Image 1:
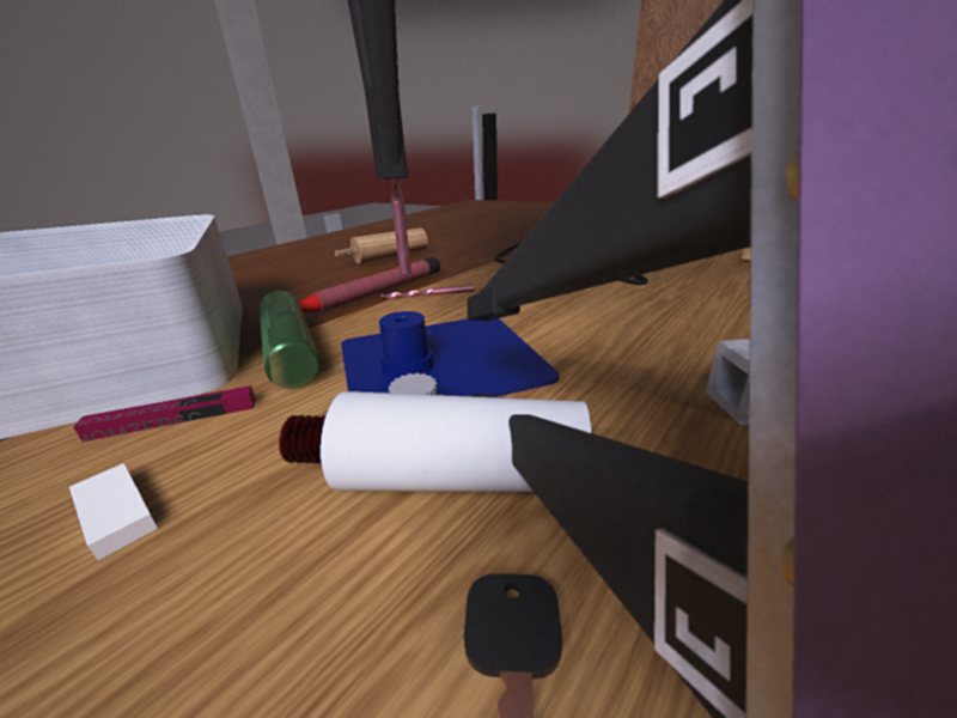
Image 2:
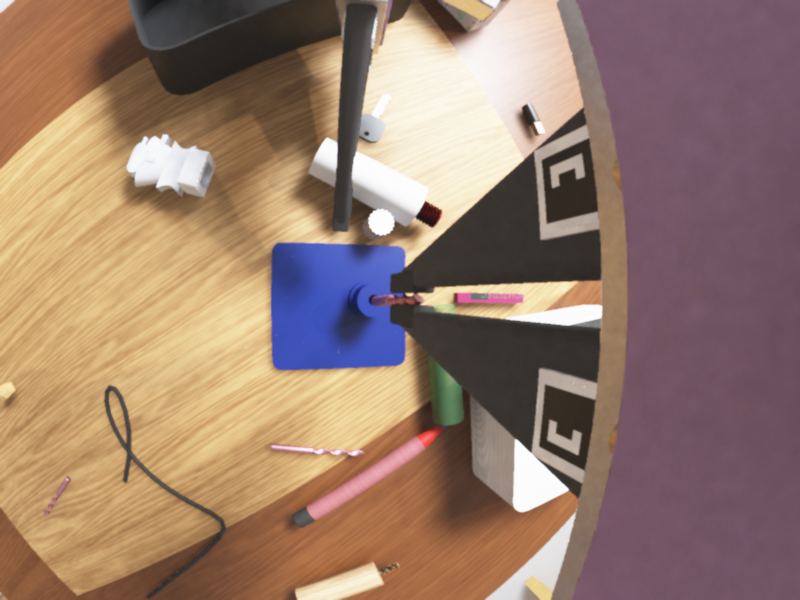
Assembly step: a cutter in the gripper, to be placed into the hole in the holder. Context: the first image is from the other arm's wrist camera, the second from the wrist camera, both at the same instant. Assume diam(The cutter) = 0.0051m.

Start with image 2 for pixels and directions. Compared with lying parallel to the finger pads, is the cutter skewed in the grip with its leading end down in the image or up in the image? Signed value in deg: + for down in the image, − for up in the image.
+2
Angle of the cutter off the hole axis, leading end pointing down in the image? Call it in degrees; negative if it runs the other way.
+2
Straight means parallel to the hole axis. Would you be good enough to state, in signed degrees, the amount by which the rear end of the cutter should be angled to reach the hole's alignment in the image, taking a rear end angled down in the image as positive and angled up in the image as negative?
+2°
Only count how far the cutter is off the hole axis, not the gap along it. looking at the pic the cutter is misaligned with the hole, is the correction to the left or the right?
to the right
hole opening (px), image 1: (401, 319)
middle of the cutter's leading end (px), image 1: (405, 273)
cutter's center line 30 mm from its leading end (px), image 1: (397, 202)
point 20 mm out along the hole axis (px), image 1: (396, 277)
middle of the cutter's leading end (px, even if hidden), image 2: (375, 301)
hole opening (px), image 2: (373, 300)
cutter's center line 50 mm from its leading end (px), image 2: (403, 299)
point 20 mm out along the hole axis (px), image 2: (382, 301)
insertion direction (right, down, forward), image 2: [-0.31, -0.01, 0.95]
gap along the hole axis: 21.1 mm
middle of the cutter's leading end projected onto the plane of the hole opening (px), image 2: (367, 300)
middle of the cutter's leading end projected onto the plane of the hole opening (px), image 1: (411, 317)
